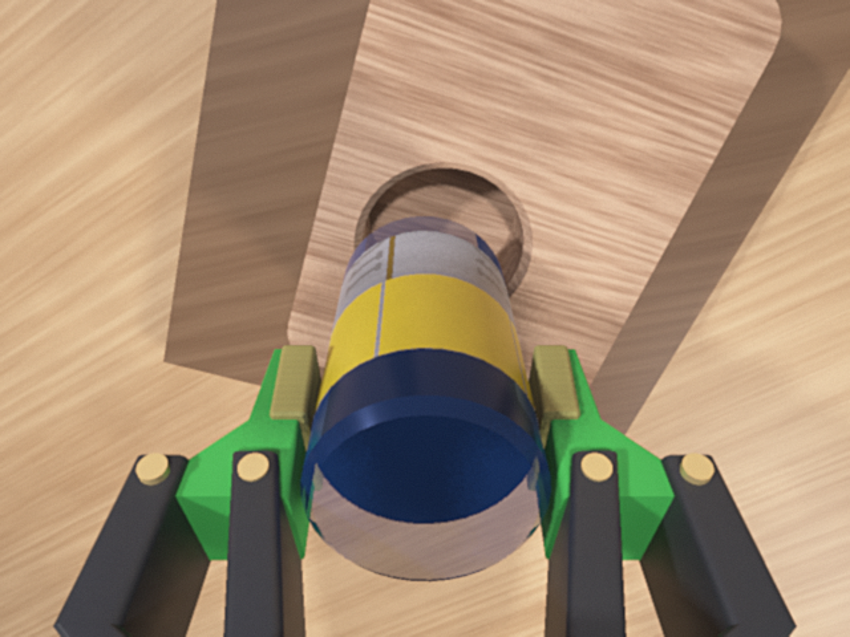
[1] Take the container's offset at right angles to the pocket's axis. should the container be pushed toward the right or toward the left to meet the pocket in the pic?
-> toward the right
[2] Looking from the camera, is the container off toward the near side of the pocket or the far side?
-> Far side
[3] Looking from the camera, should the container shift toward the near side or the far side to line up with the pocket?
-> Near side
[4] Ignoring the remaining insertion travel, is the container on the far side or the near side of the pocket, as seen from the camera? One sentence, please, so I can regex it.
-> It is on the far side.
